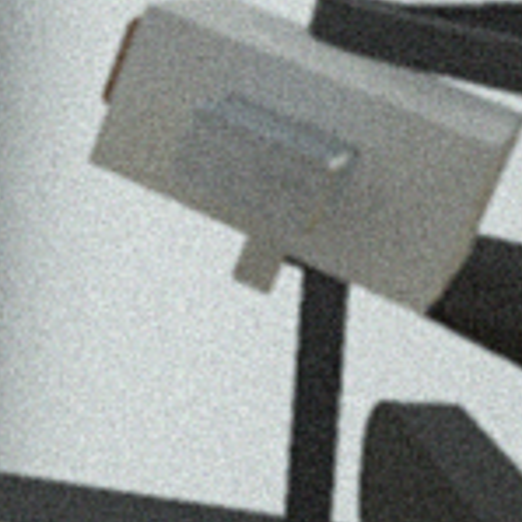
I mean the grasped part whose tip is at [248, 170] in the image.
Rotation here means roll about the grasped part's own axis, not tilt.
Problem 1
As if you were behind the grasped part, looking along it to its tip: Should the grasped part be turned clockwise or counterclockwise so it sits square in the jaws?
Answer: Clockwise
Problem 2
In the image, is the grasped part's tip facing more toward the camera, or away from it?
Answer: Toward
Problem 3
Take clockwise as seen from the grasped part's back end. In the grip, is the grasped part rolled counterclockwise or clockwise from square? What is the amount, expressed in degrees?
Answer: Counterclockwise, 5°
